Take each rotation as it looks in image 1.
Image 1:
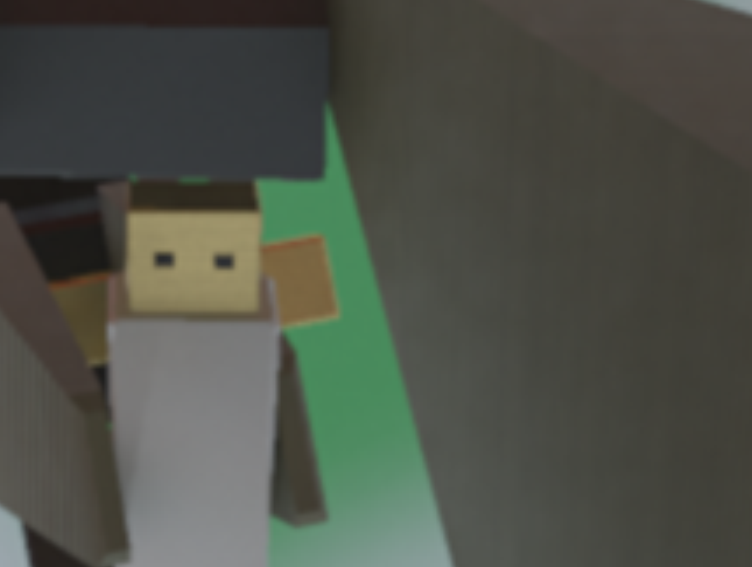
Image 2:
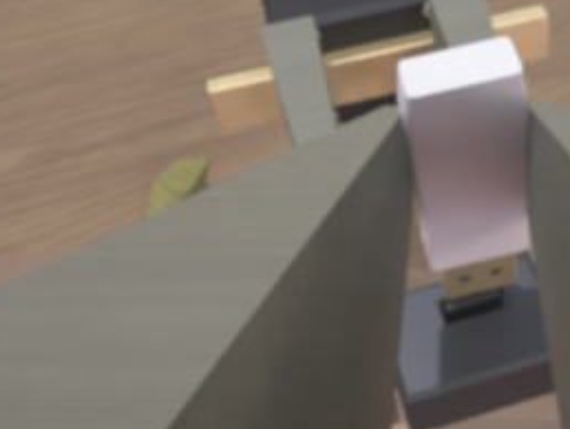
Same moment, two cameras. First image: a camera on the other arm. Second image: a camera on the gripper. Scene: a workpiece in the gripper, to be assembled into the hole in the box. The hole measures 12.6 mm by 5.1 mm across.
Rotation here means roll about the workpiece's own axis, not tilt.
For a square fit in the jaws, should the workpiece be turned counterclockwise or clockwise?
counterclockwise

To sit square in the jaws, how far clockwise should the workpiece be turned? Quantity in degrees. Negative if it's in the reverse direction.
-13.2
